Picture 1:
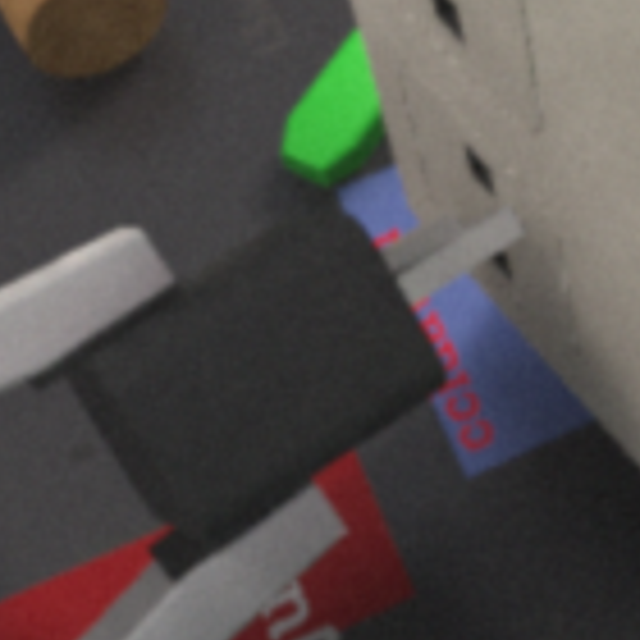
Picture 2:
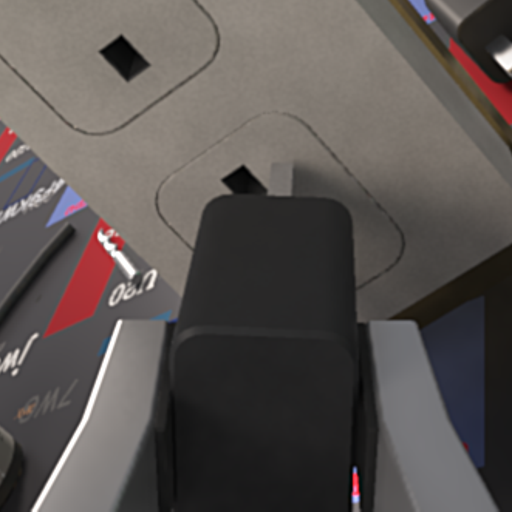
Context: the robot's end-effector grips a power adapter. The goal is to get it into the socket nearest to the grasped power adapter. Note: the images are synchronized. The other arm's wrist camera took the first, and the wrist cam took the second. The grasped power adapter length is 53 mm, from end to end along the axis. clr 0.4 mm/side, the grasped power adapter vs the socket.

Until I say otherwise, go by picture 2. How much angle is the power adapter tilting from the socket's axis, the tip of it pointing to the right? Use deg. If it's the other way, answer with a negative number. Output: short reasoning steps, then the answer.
Tip at (281, 228)
50 mm back along its center line: (264, 430)
If it were straight, that would be at (284, 449)
The difference has a component of 20.3 px to the left
At about 7.16 px/mm, that's 20.3 / 7.16 = 2.8 mm
Its tail end leans asin(2.8 / 50) = 3° that way, so its tip points to the right
Final answer: 3
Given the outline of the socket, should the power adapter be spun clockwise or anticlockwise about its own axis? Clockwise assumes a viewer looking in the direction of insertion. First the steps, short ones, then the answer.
Across its tip, its midline runs from (270, 227) to (292, 228)
Matched to the socket, that would run from (273, 233) to (289, 222)
So it's rolled about 39° clockwise
Final answer: Anticlockwise
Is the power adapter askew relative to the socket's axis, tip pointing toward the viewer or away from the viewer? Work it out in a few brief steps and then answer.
If it were straight, the power adapter would be seen about 37° from end-on
It's seen about 33° from end-on
Its tail end leans 37 - 33 = 4° toward the viewer, so its tip points away from the viewer
Final answer: Away
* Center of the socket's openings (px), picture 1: (489, 215)
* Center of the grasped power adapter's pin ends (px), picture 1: (482, 220)
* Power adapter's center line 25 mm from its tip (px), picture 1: (322, 323)
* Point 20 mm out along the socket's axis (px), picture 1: (365, 303)
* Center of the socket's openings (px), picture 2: (281, 224)
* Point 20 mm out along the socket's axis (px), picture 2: (282, 296)
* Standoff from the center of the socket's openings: 1.1 mm
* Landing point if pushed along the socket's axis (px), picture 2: (281, 224)
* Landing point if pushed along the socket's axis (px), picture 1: (489, 215)
